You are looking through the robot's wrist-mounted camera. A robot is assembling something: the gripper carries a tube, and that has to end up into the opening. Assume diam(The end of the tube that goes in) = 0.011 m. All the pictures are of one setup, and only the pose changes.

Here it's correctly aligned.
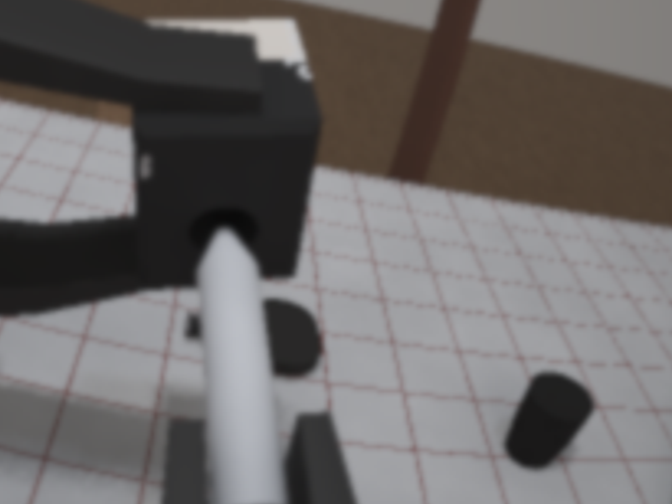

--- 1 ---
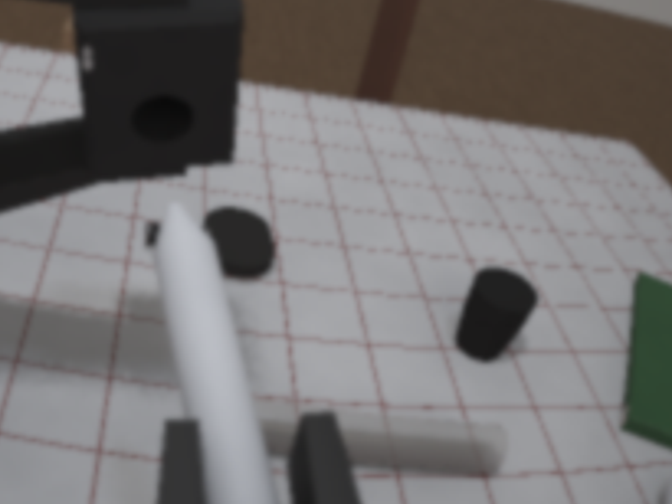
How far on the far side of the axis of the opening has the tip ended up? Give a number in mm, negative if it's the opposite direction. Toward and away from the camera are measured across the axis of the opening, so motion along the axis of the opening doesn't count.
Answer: -2.6
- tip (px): (173, 206)
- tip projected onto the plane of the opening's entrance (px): (162, 110)

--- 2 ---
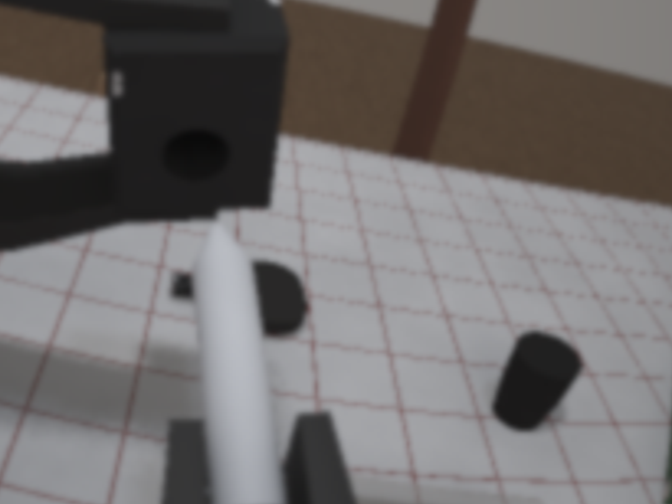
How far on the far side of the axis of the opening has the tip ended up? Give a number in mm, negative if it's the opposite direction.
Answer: 8.9
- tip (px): (217, 228)
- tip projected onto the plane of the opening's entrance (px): (213, 187)

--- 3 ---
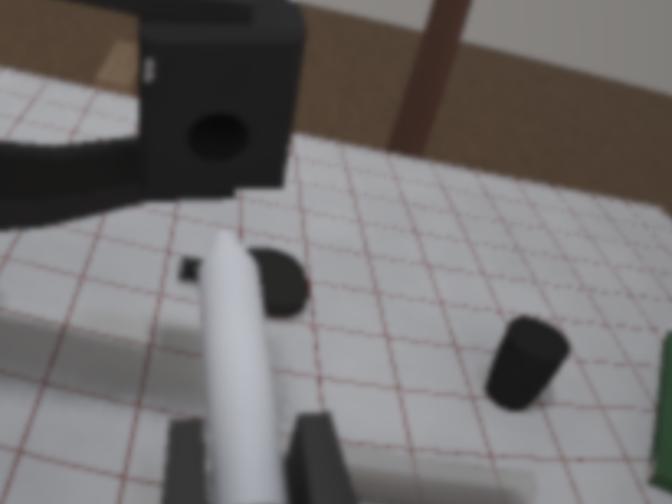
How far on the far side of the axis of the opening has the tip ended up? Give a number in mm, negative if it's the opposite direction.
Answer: 4.5
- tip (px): (223, 233)
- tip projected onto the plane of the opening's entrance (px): (215, 154)

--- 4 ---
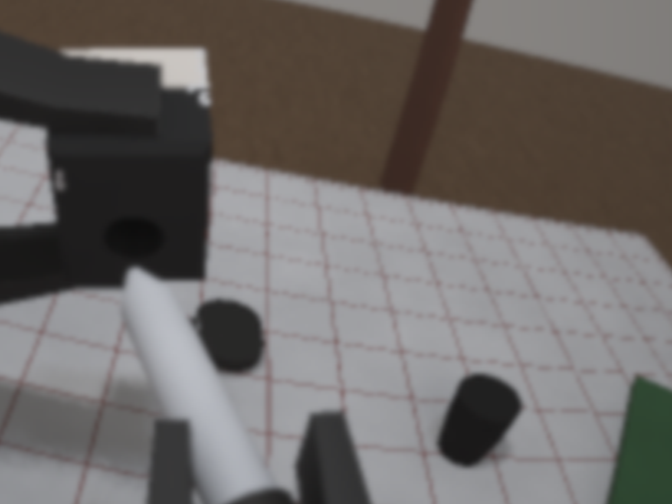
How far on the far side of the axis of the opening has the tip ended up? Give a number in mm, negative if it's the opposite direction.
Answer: -6.8
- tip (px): (134, 273)
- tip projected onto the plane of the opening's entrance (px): (135, 216)

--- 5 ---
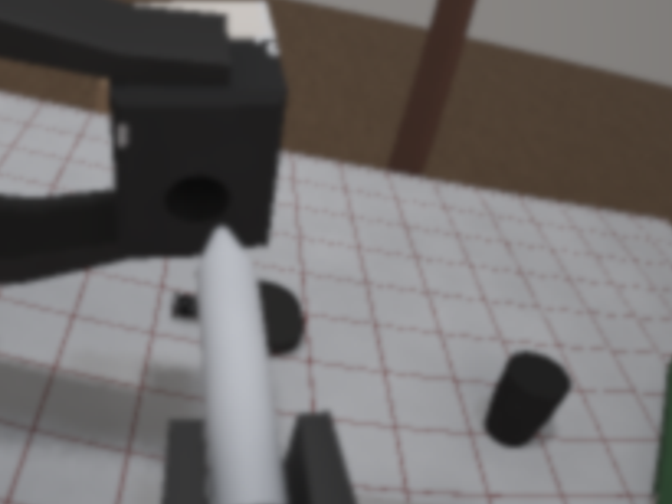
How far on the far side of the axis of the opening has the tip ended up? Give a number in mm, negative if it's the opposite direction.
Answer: -1.0
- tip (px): (221, 232)
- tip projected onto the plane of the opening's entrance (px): (217, 194)

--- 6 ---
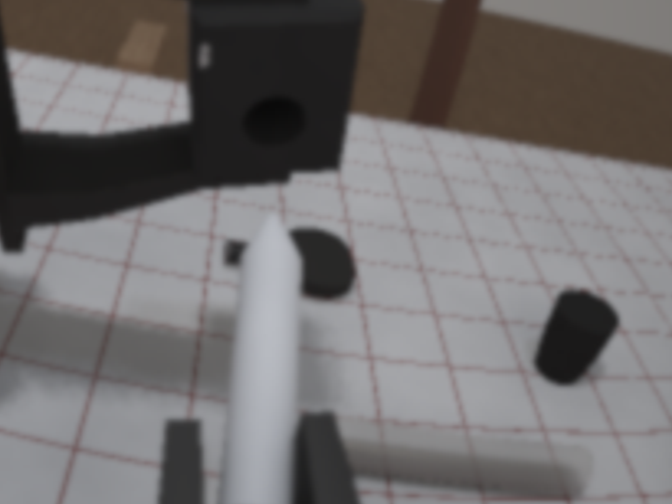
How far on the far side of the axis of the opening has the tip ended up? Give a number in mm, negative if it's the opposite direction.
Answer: 5.0
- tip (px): (272, 219)
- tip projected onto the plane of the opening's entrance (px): (260, 142)

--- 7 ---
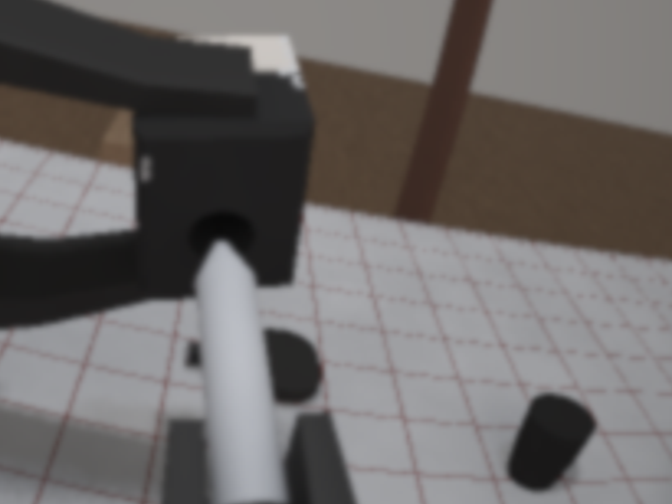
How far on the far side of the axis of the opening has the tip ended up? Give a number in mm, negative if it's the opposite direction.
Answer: 0.3
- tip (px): (220, 246)
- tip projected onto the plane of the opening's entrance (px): (220, 238)
